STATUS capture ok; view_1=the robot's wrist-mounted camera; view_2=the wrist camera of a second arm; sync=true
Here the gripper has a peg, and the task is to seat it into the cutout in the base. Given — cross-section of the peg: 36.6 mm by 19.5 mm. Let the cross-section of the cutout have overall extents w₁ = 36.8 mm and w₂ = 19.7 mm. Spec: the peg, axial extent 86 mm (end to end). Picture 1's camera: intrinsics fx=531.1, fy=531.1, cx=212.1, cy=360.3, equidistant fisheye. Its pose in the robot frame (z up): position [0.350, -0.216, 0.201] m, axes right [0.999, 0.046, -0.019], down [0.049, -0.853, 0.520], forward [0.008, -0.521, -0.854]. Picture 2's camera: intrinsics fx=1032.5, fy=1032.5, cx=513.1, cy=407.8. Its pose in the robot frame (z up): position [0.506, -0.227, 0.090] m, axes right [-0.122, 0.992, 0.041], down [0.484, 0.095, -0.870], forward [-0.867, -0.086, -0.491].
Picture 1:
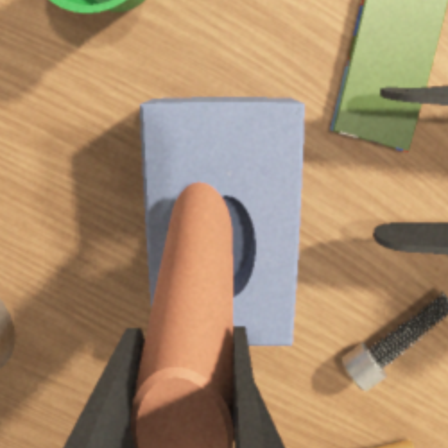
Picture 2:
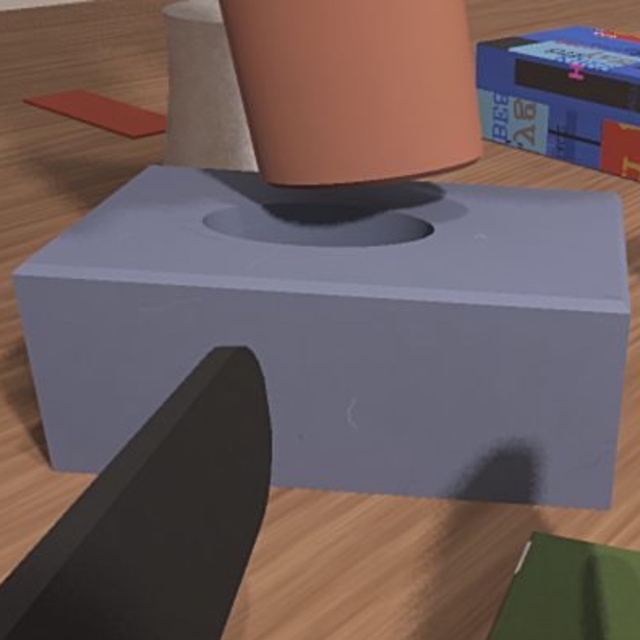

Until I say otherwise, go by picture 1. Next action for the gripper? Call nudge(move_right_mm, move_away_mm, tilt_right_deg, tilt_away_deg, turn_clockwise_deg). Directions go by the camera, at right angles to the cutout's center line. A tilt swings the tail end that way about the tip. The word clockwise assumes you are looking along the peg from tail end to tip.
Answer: nudge(8.4, 6.8, 0, -9, 1)

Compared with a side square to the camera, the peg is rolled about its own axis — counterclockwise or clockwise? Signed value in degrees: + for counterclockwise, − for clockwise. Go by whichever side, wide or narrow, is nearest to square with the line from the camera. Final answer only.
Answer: 7
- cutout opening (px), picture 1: [226, 249]
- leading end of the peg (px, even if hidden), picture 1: [201, 234]
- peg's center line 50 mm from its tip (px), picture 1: [192, 329]
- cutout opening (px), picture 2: [318, 224]
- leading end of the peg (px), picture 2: [372, 171]
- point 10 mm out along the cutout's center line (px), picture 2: [315, 161]
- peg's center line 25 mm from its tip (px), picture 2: [342, 7]
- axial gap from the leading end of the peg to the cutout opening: 6.6 mm
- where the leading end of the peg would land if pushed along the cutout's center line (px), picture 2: [373, 210]
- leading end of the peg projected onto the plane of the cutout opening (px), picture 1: [202, 228]

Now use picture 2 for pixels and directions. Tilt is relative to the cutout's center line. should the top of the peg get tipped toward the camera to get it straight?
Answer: yes

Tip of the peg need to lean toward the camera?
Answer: No
